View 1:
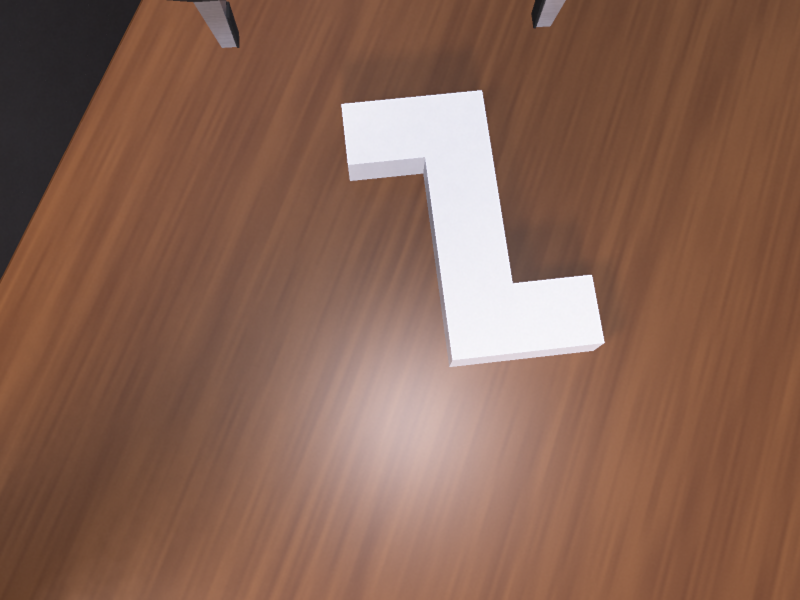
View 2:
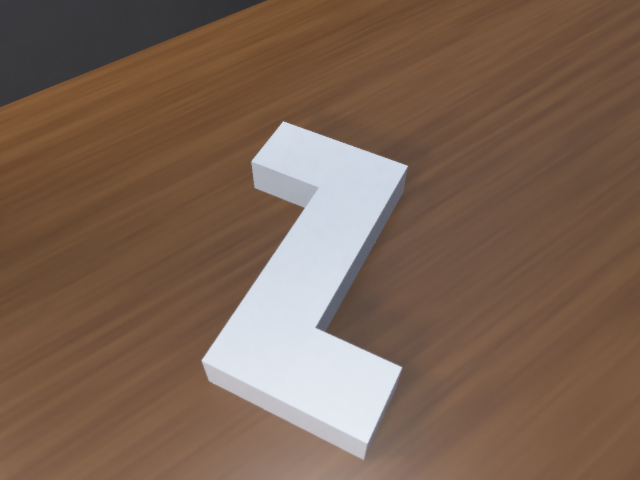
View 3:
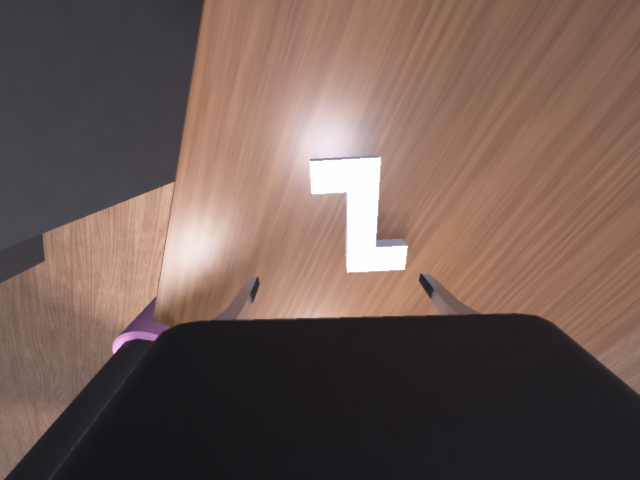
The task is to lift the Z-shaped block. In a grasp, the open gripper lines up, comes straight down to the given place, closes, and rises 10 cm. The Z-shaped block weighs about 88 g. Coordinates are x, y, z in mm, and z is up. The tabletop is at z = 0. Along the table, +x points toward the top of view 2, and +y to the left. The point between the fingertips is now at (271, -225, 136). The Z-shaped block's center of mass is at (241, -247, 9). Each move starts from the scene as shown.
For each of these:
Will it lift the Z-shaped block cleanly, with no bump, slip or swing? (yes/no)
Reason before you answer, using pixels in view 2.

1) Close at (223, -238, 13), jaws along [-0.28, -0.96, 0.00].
Open fingertips: (193, 272) and (399, 325)
Their height above the table: 13 mm
Way in: clear.
The fingers overlap it by 4 mm from their tips.
Width at the pads: 30 mm
Once gripped, the pads press on it about 10° from head-on.
Weight: about 88 g
Center of mass: (317, 264), 21 mm horizontally from the middle of where it's gripped
The pads can hold that.
Answer: yes

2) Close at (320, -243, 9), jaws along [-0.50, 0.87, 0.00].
Open fingertips: (232, 161) and (380, 103)
Their height above the table: 9 mm
Way in: clear.
The fingers overlap it by 9 mm from their tips.
They only catch its edge, so the first finger pushes it aside.
Answer: no

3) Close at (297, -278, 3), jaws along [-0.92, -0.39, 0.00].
Open fingertips: (346, 118) and (425, 238)
Their height above the table: 3 mm
Way in: clear.
The fingers overlap it by 15 mm from their tips.
They meet a corner or a slope.
That's too steep for friction to hold.
Answer: no

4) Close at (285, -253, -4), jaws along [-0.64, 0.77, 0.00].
Open fingertips: (257, 247) and (392, 161)
Their height above the table: -4 mm
Way in: a finger hits the table at (259, 246).
Answer: no

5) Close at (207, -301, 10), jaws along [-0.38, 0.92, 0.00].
Open fingertips: (360, 378) and (554, 301)
Their height above the table: 10 mm
Way in: a finger hits the Z-shaped block at (364, 375).
Answer: no

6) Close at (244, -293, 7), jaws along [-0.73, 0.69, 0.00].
Open fingertips: (361, 327) and (484, 206)
Their height above the table: 7 mm
Way in: clear.
Between the pads: nothing. They close 11 mm to the side of it.
Answer: no

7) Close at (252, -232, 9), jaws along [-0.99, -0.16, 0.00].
Open fingertips: (269, 171) and (294, 331)
Their height above the table: 9 mm
Way in: a finger hits the Z-shaped block at (300, 319).
Answer: no

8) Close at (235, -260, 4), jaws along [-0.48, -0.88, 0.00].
Open fingertips: (263, 243) and (445, 327)
Their height above the table: 4 mm
Way in: clear.
The fingers overlap it by 13 mm from their tips.
Width at the pads: 29 mm
Once gripped, the pads press on it head-on.
Weight: about 88 g
Center of mass: (317, 264), 2 mm horizontally from the middle of where it's gripped
The pads can hold that.
Answer: yes
